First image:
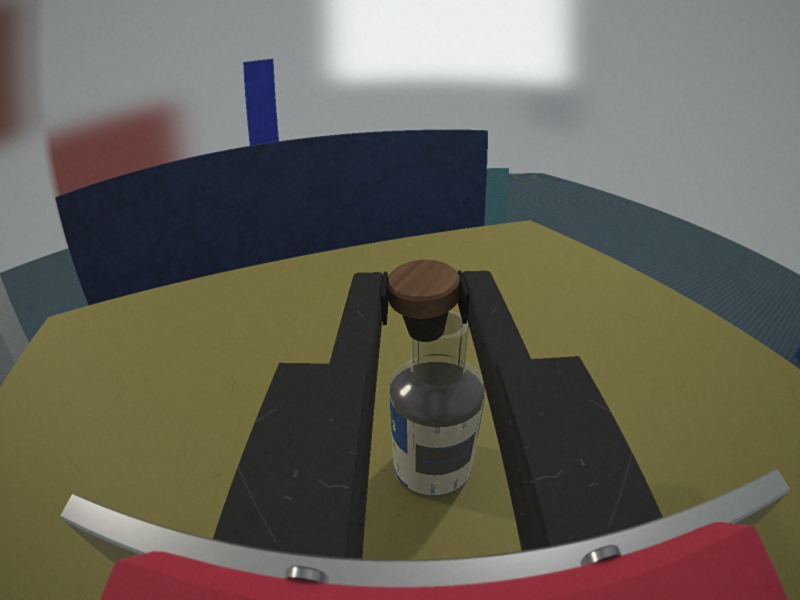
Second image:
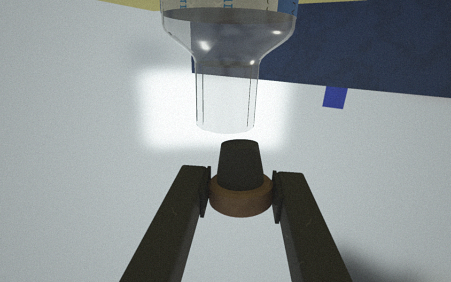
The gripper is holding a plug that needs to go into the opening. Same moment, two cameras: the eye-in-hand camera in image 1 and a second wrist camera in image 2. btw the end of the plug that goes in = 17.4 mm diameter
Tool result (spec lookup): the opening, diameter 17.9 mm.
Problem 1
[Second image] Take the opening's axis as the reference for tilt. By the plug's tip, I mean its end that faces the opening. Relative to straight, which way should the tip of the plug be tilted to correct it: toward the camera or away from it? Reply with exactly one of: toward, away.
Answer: toward
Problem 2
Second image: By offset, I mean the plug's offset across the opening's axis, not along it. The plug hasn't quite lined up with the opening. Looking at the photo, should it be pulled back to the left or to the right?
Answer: It should be pulled back to the left.
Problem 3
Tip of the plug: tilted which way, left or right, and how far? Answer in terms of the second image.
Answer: 4° to the left
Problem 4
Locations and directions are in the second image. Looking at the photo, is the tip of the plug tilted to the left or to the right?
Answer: To the left.
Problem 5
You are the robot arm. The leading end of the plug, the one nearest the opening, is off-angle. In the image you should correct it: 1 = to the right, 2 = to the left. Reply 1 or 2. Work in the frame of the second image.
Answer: 1
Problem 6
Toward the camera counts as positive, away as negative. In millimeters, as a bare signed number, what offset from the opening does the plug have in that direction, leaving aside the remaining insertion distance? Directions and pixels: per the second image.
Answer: 10.4
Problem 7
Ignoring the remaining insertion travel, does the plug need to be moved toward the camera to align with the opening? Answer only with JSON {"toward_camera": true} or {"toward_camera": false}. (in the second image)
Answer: {"toward_camera": false}
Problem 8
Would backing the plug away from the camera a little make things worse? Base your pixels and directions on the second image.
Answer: No
